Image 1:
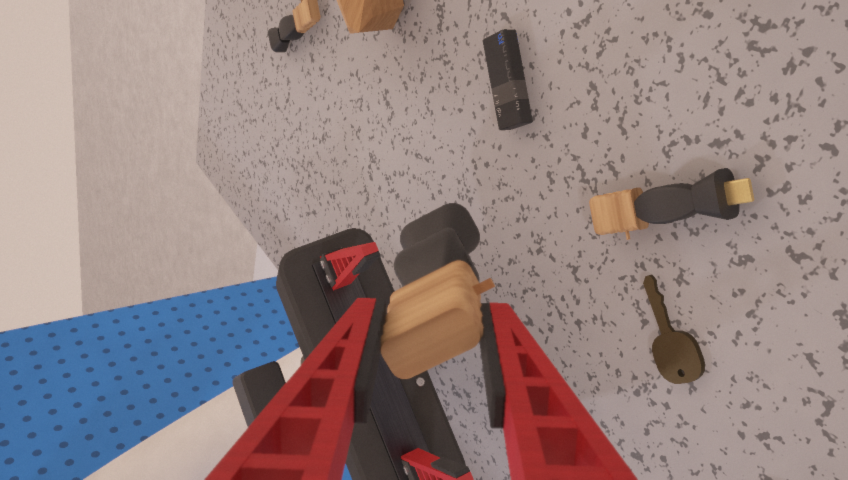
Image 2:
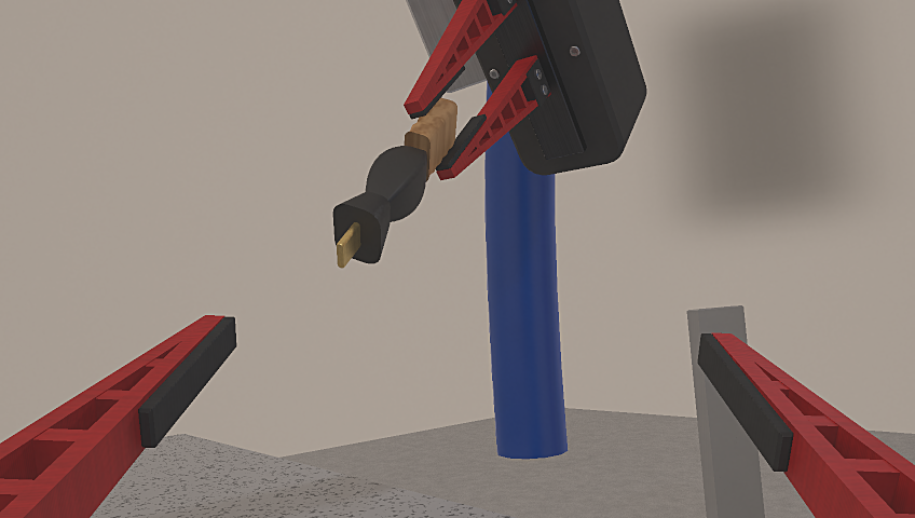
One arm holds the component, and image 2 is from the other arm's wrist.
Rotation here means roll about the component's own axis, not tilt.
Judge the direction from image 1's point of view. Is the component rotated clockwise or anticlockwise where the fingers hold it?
Anticlockwise
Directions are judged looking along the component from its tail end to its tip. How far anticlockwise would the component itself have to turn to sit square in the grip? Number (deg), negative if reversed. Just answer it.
-30
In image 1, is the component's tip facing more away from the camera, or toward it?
Away
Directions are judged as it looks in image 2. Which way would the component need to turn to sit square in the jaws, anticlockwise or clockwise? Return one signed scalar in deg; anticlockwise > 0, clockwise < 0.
30
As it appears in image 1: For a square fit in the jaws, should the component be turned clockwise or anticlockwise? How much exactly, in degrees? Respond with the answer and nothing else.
Clockwise, 30 deg
